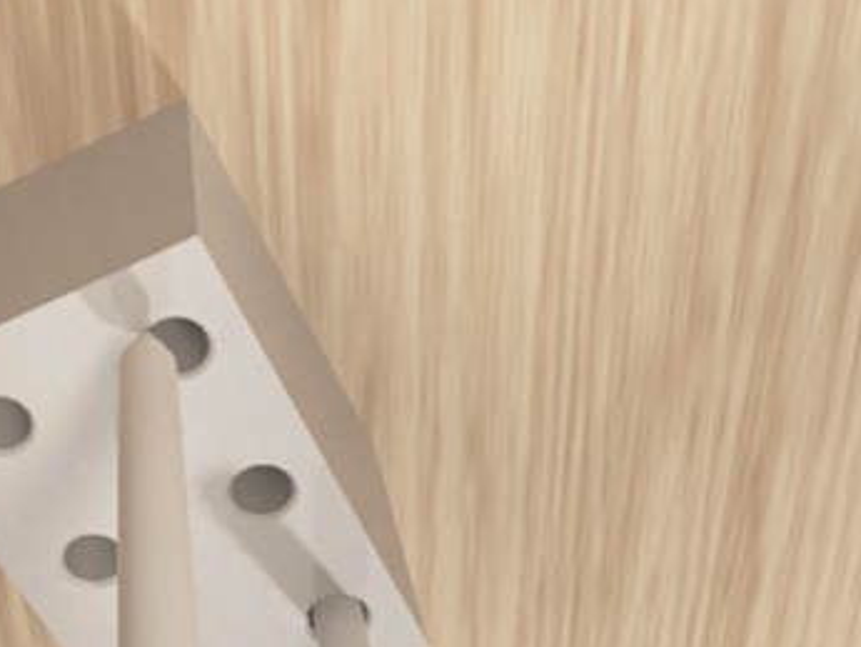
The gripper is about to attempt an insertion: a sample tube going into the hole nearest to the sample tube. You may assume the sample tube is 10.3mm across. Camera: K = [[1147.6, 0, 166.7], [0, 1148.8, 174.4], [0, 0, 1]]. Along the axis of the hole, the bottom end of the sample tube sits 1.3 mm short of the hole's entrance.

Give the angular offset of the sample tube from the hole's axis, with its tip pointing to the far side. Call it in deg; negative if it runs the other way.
0.1
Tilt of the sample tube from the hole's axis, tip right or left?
left
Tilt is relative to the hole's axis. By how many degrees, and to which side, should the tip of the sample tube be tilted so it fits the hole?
1.7° to the right
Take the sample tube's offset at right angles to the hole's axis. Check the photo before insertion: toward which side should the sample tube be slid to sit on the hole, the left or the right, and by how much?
The right, 6 mm
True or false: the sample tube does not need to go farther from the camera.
False
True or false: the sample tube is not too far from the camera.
True
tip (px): (144, 337)
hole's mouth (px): (175, 348)
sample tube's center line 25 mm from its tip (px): (148, 423)
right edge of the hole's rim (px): (210, 348)
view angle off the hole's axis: 33.4°
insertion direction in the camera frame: [-0.01, -0.42, 0.91]
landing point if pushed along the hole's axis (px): (144, 333)
